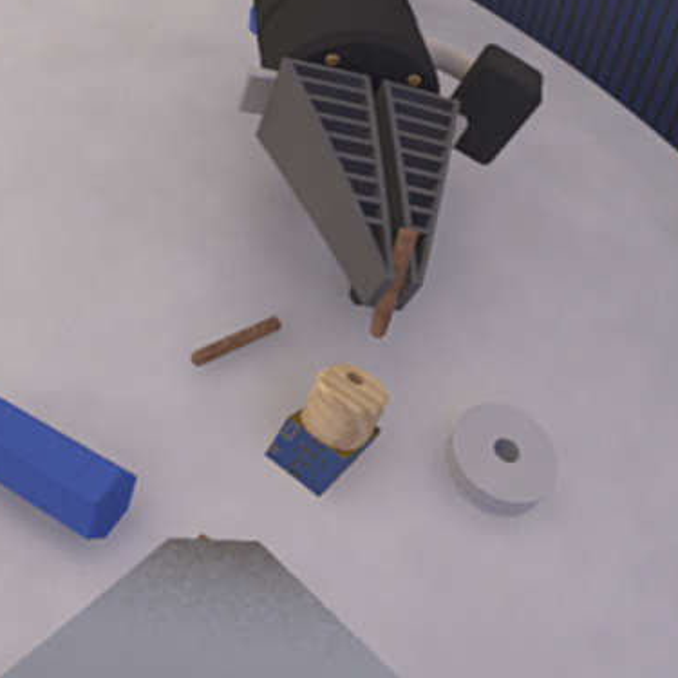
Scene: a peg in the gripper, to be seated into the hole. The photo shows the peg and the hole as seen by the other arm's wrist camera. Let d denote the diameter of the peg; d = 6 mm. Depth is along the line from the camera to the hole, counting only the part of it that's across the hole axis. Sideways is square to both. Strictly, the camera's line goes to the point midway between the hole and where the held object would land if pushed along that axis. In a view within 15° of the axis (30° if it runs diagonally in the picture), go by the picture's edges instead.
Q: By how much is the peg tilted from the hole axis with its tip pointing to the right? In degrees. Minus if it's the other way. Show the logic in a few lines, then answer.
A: Tip at (375, 337)
30 mm back along its center line: (401, 256)
If it were straight, that would be at (410, 261)
The difference has a component of 10.6 px to the left
At about 3.15 px/mm, that's 10.6 / 3.15 = 3.4 mm
Its tail end leans asin(3.4 / 30) = 7° that way, so its tip points to the right
Answer: 7
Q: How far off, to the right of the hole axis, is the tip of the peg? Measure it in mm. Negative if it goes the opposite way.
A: 0.2
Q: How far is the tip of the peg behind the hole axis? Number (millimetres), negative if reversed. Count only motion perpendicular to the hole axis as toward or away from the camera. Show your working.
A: Tip at (375, 337), hole at (355, 378)
Gap along the axis ≈ 11.3 mm
Pushed straight in, it lands at (363, 363)
Its miss has a component of 17.4 px away from the viewer
Scale that way ≈ 1.47 px/mm
Offset = 17.4 / 1.47 = 11.8 mm
Answer: 11.8
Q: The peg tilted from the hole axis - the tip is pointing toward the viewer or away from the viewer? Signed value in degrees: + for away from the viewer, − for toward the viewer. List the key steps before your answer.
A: Tip at (375, 337)
30 mm back along its center line: (401, 256)
If it were straight, that would be at (410, 261)
The difference has a component of 1.5 px away from the viewer
At about 1.04 px/mm, that's 1.5 / 1.04 = 1.4 mm
Its tail end leans asin(1.4 / 30) = 3° that way, so its tip points toward the viewer
Answer: -3
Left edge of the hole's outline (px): (346, 374)
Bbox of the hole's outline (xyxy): [345, 372, 364, 384]
